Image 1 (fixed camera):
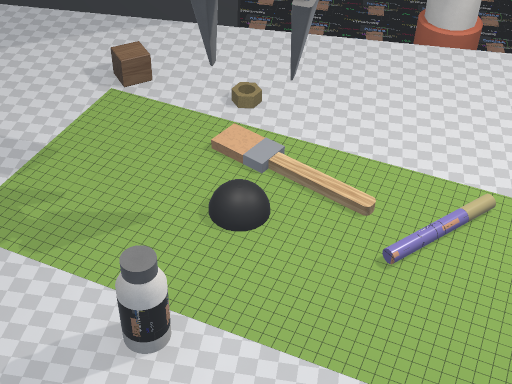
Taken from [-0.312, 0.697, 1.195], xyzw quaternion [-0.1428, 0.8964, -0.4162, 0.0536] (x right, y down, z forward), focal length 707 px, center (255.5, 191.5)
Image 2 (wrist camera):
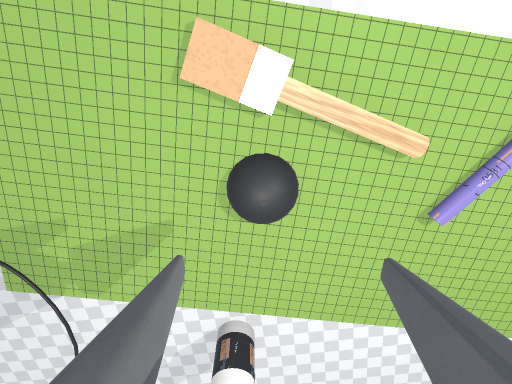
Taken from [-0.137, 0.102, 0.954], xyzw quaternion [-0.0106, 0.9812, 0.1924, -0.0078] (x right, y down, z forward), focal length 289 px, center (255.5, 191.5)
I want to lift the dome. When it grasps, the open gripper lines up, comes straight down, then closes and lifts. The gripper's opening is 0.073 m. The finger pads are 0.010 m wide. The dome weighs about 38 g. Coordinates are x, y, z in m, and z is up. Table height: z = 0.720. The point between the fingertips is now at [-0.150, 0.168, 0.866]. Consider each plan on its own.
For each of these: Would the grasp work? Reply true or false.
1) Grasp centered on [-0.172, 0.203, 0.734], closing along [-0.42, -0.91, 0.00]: false
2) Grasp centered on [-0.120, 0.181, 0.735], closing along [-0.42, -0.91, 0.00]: false
